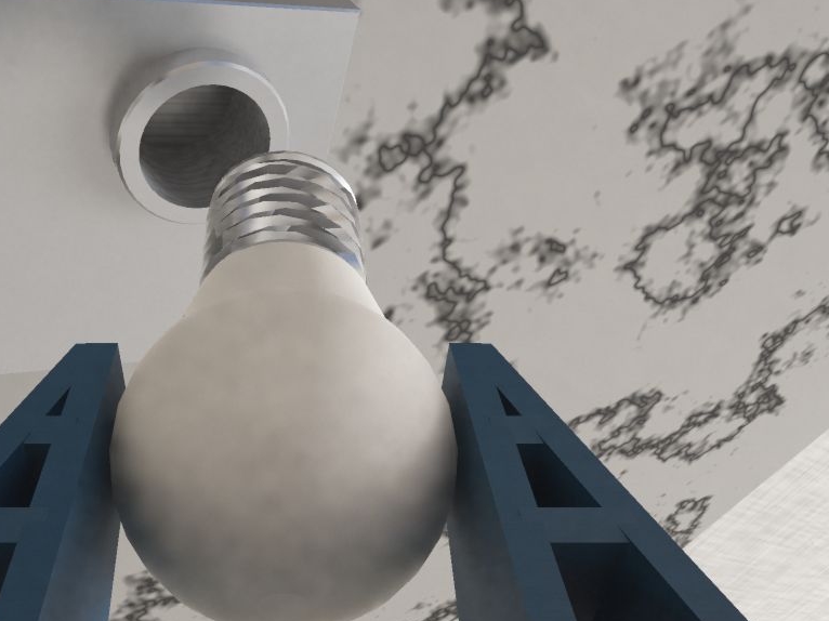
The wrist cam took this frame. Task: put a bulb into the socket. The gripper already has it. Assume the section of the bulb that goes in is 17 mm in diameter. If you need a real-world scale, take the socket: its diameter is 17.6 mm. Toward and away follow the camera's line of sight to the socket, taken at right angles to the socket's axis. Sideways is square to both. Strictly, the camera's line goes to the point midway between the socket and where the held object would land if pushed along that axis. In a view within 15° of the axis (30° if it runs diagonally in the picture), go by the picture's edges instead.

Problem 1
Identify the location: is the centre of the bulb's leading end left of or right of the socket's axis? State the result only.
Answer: Right

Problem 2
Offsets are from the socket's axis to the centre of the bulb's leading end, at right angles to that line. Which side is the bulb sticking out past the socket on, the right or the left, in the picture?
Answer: right

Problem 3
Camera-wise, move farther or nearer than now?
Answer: Farther

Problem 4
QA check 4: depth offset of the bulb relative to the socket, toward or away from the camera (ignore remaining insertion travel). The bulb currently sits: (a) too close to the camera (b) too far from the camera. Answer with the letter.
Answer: a

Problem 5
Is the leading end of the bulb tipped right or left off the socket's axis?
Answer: Right

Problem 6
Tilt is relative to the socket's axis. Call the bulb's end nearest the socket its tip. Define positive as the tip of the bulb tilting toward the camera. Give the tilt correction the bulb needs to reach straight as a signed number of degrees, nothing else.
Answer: 8

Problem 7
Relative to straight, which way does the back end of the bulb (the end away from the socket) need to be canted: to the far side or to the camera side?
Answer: Far side
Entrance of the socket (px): [206, 149]
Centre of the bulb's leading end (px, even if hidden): [283, 214]
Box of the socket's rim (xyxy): [139, 84, 270, 207]
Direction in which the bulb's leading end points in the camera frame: [0.00, -0.69, 0.72]
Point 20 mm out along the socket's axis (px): [253, 234]
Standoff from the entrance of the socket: 0.0216 m
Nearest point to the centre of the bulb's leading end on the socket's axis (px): [257, 242]
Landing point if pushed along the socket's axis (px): [228, 124]
